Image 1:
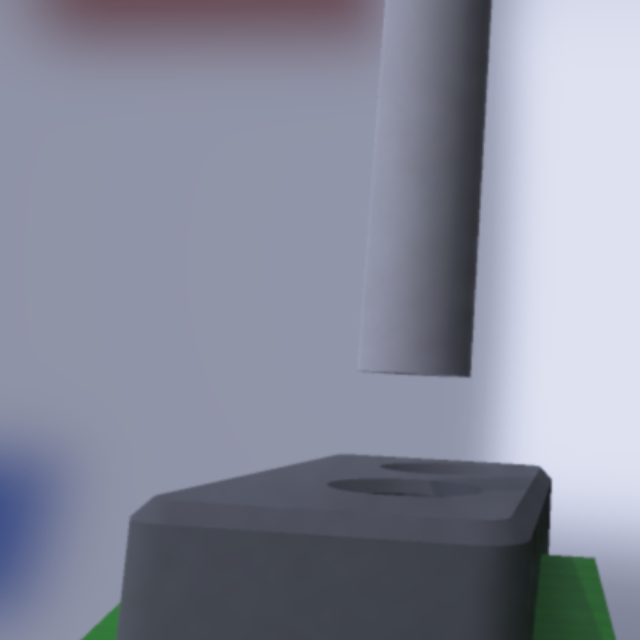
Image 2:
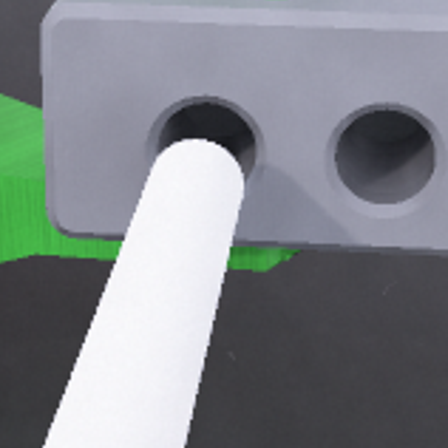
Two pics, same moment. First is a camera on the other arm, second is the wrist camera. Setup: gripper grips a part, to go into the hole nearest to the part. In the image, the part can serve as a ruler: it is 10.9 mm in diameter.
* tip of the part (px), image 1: [414, 374]
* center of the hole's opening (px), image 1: [406, 486]
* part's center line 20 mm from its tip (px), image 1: [427, 172]
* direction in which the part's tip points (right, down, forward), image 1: [-0.05, 0.99, -0.15]
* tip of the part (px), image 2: [196, 183]
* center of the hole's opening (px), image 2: [206, 153]
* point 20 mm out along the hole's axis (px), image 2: [187, 213]
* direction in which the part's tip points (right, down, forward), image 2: [0.08, -0.38, 0.92]
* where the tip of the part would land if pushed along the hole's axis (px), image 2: [206, 153]
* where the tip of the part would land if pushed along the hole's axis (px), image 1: [406, 486]
